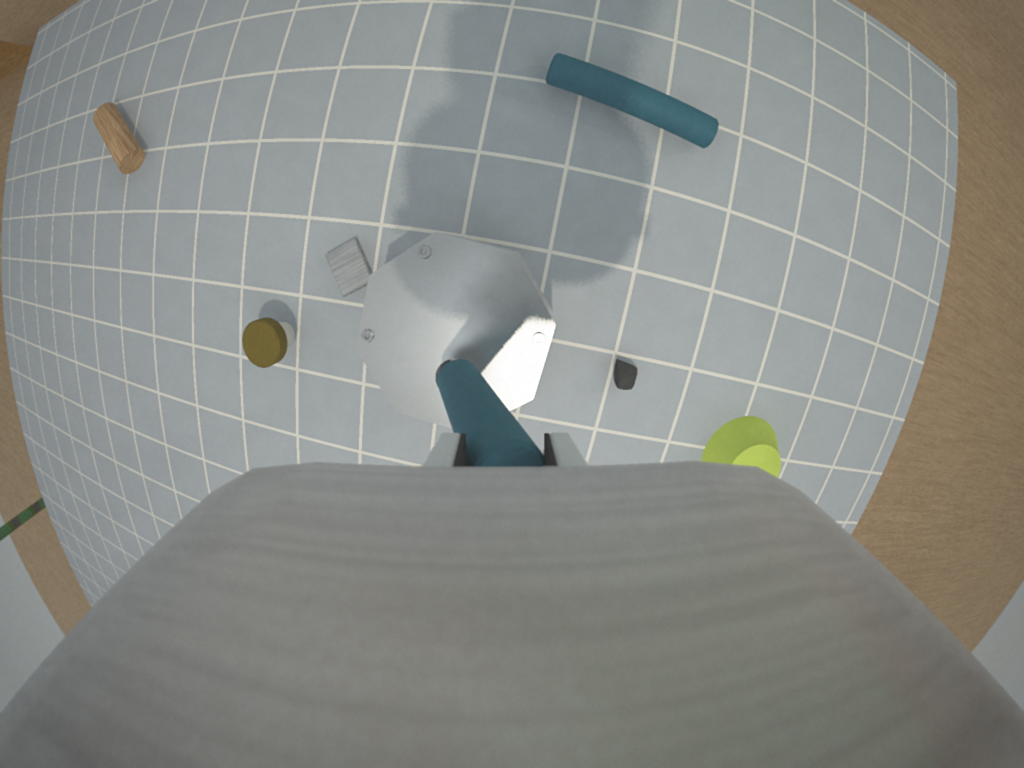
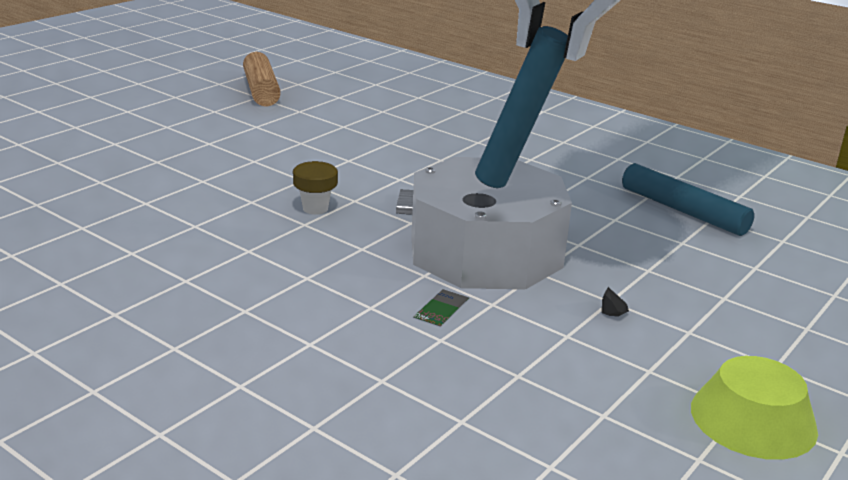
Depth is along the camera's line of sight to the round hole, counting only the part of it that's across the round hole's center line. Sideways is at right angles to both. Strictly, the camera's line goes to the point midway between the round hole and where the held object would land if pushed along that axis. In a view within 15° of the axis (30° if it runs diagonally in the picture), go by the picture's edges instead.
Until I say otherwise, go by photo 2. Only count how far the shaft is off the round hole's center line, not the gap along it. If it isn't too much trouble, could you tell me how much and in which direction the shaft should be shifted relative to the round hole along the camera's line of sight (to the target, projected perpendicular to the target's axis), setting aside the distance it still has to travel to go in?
2 mm toward the camera
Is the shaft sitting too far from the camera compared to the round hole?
Yes
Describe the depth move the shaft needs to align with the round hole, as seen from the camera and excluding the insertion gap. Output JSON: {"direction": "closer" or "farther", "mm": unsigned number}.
{"direction": "closer", "mm": 2}
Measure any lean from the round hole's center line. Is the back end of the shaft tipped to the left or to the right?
right
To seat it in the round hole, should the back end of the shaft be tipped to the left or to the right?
left
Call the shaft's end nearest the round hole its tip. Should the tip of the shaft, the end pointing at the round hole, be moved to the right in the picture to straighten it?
Yes
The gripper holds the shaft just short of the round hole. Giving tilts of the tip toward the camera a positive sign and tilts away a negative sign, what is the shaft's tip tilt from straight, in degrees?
-5°
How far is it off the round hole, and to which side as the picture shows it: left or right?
5 mm to the right
